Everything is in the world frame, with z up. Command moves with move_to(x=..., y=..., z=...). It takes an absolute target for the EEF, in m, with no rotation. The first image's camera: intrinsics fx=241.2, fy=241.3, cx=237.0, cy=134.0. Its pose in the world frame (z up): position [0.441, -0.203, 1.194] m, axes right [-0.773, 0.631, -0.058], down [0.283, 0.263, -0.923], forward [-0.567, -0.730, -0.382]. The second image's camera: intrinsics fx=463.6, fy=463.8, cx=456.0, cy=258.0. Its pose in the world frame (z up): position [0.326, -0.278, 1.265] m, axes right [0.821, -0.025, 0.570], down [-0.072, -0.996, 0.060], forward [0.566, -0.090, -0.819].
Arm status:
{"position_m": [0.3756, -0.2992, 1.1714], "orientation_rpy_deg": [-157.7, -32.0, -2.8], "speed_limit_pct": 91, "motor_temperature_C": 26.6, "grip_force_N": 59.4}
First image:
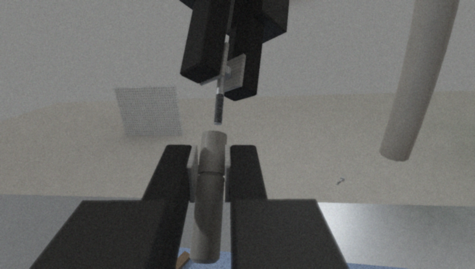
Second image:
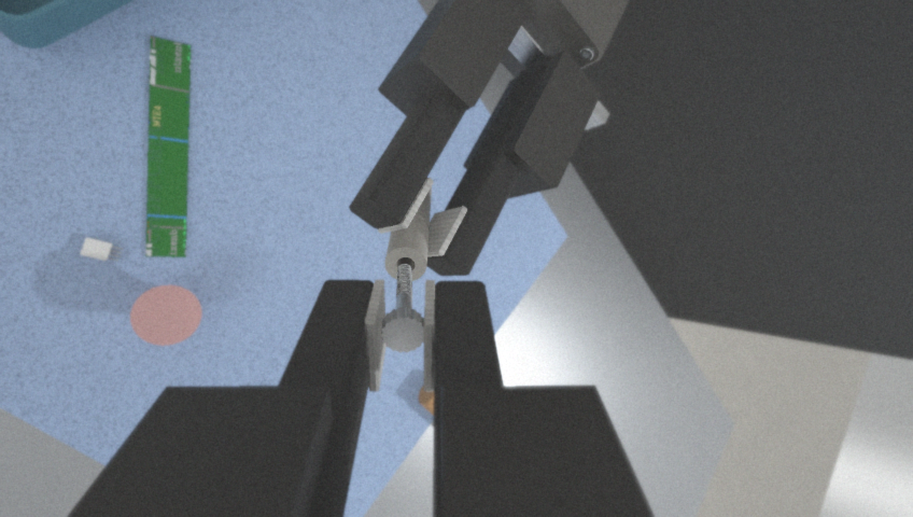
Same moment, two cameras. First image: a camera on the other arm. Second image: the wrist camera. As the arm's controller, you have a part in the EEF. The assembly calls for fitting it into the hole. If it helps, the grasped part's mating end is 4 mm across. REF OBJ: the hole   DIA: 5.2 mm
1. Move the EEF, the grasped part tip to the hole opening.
move_to(x=0.3784, y=-0.2985, z=1.1669)

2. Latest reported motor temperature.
26.6 C
